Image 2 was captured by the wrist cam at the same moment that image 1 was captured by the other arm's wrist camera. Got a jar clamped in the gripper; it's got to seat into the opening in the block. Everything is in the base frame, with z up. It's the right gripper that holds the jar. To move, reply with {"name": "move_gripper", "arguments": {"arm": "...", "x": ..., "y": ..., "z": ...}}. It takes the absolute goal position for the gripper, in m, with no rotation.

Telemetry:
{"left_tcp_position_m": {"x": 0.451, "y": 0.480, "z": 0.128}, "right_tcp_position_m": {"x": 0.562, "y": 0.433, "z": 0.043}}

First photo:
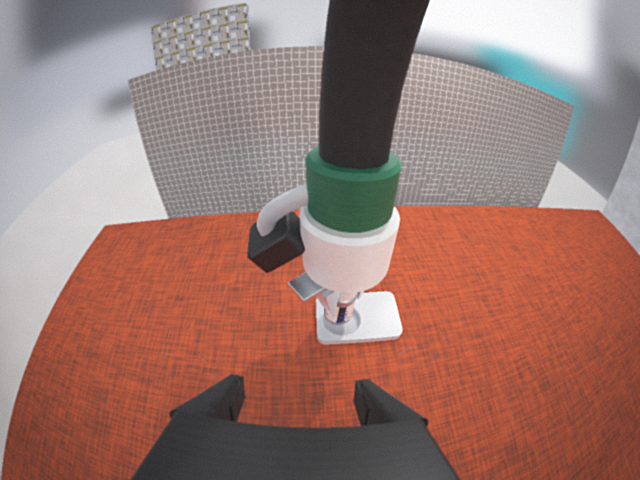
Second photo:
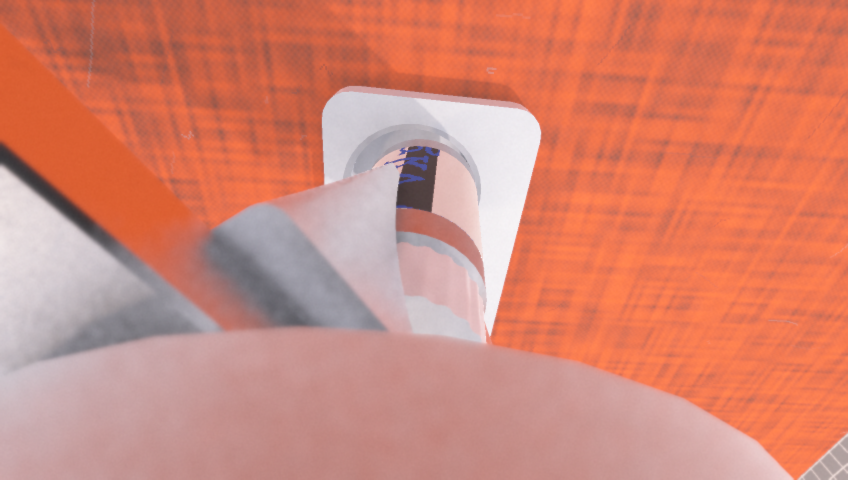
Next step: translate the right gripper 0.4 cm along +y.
{"name": "move_gripper", "arguments": {"arm": "right", "x": 0.562, "y": 0.437, "z": 0.043}}
